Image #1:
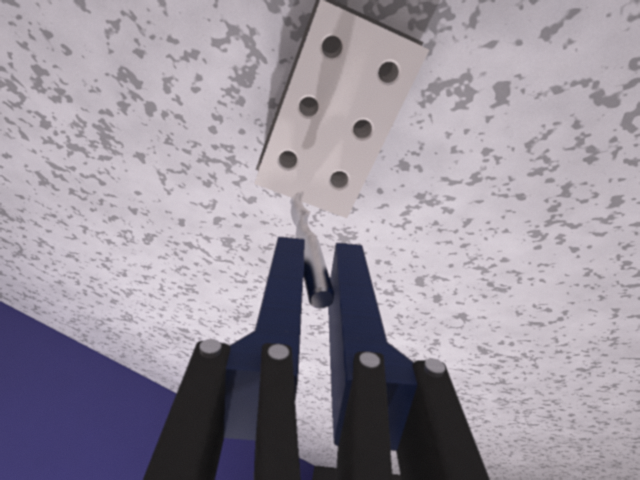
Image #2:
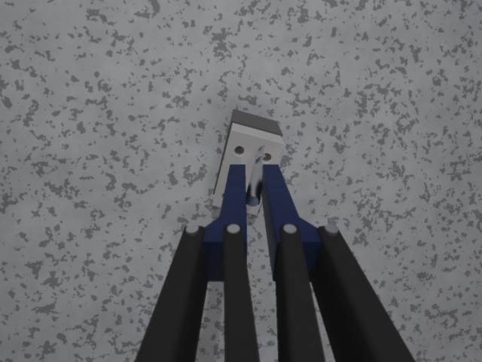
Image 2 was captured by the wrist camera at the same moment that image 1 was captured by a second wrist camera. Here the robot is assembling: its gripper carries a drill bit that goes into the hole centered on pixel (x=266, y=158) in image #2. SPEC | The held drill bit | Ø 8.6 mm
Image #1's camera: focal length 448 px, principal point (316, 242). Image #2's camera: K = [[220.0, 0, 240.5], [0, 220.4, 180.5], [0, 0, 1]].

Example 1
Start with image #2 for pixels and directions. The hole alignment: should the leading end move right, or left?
right
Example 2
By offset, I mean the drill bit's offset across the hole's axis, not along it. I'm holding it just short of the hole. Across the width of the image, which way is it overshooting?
To the left.
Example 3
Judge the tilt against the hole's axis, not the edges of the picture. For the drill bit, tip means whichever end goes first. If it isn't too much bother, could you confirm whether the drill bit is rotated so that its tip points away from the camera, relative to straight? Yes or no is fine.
Yes
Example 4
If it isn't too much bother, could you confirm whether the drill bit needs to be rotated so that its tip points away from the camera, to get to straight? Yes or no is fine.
No
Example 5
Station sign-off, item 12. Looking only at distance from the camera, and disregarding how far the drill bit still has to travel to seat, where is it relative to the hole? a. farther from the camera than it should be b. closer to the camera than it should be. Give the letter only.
b
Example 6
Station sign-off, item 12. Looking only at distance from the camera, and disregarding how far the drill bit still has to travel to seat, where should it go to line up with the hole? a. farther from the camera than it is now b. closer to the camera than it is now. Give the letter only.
a
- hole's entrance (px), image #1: (287, 160)
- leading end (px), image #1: (296, 197)
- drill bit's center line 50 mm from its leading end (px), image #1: (310, 253)
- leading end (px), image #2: (261, 148)
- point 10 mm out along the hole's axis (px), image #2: (267, 162)
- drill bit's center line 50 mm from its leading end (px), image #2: (256, 176)
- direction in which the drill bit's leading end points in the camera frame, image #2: [0.15, -0.50, 0.85]
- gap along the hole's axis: 10.6 mm
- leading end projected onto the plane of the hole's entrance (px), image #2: (260, 143)
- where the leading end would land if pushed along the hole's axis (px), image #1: (297, 189)
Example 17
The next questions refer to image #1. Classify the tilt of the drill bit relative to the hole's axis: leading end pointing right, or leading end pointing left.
left
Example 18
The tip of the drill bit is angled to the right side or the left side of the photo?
It is angled to the left side.
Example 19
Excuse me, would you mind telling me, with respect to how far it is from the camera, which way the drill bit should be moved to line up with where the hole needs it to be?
Nearer the camera
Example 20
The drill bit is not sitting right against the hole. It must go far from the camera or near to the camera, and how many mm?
Near to the camera, by 13.8 mm.
